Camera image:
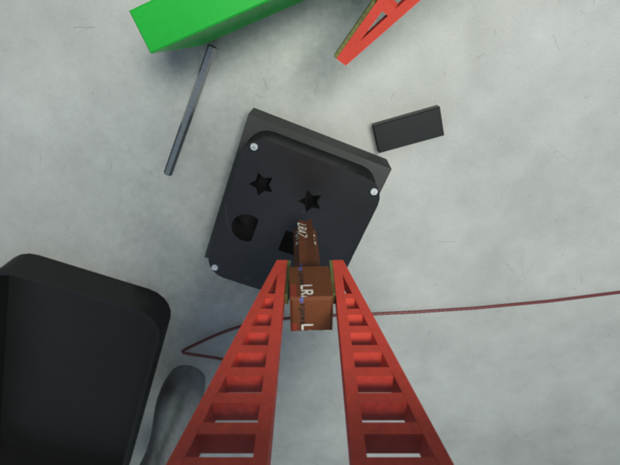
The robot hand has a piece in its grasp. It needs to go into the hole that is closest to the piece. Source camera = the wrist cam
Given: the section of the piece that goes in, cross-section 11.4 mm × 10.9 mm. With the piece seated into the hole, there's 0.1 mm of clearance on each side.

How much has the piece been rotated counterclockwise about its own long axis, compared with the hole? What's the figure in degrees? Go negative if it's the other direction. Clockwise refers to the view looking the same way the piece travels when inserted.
21
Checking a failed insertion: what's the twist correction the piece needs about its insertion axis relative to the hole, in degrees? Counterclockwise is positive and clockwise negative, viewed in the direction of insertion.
-21°
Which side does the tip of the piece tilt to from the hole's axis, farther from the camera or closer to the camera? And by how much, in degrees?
1 degree closer
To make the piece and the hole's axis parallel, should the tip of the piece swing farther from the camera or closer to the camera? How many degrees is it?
1 degree farther
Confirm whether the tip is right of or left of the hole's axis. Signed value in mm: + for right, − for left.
-2
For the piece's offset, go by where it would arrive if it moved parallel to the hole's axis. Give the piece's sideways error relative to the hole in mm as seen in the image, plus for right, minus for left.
-2 mm
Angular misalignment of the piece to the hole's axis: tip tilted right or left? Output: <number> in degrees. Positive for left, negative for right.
4
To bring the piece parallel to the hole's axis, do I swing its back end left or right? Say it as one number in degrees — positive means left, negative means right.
4
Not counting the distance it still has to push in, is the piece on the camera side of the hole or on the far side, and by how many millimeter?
On the far side, 4 mm.
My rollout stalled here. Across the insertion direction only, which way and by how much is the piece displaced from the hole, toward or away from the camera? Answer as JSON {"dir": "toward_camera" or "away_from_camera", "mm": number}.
{"dir": "away_from_camera", "mm": 4}
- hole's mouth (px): x=310, y=201
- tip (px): x=304, y=227
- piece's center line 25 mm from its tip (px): x=306, y=252
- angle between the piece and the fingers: 3 degrees
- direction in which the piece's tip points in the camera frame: [-0.05, -0.47, 0.88]
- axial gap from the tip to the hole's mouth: 24 mm
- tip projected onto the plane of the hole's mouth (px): x=306, y=208
